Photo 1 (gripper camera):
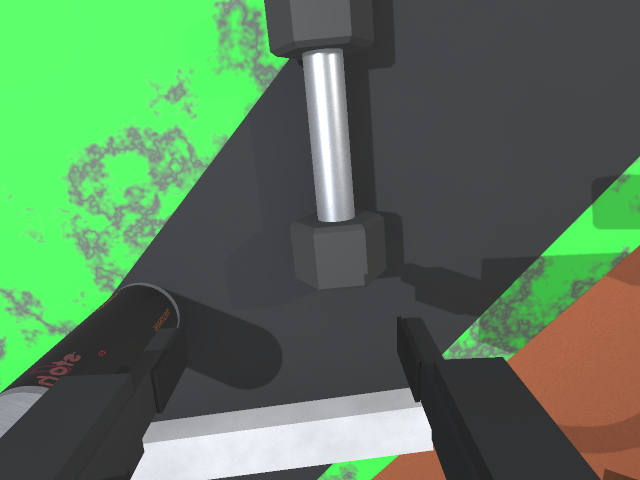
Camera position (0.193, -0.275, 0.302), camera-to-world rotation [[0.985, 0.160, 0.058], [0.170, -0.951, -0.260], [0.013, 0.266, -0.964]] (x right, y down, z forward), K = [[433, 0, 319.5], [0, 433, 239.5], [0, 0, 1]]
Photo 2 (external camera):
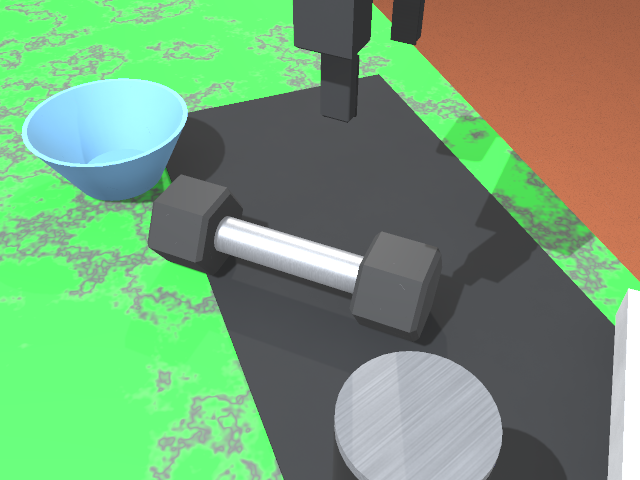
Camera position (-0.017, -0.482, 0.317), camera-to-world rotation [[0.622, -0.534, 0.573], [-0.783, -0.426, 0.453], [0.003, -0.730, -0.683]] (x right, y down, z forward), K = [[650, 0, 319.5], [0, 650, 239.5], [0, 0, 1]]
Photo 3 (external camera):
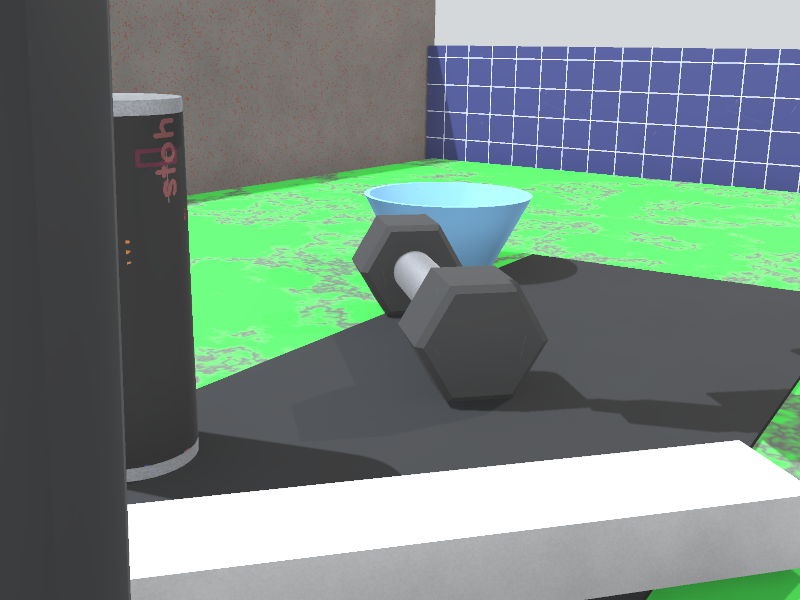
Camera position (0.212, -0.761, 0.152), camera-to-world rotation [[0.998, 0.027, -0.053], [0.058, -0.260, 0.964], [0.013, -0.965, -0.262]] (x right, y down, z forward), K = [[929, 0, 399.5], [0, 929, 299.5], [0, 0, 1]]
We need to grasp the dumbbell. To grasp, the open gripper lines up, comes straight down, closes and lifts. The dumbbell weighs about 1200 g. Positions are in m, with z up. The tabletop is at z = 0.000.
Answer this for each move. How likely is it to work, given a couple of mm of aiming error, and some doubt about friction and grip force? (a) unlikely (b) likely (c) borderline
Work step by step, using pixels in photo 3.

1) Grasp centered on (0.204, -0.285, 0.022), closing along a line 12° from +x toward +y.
Open fingertips: (370, 302) and (494, 299)
Their height above the table: 0.022 m
Way in: clear.
The fingers overlap it by 0.016 m from their tips.
Width at the pads: 0.024 m
Once gripped, the pads press on it head-on.
Weight: about 1200 g
Center of mass: (434, 292), 0.001 m horizontally from the middle of where it's gripped
The pads can hold that.
Answer: b
